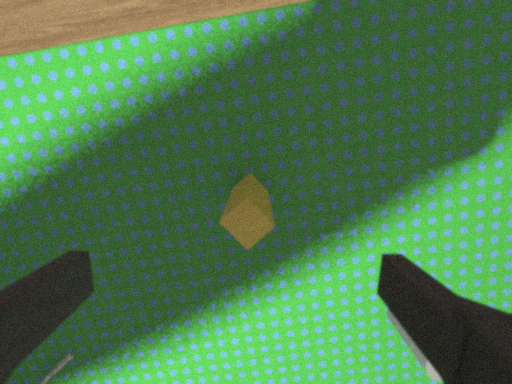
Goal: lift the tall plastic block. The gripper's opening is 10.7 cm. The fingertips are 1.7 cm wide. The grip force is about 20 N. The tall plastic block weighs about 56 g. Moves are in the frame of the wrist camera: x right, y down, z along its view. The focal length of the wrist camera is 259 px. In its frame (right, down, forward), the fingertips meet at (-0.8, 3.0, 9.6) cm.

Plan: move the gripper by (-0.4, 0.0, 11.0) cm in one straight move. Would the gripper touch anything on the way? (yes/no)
no

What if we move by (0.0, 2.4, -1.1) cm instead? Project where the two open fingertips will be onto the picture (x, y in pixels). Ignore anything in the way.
(70, 354) and (395, 356)
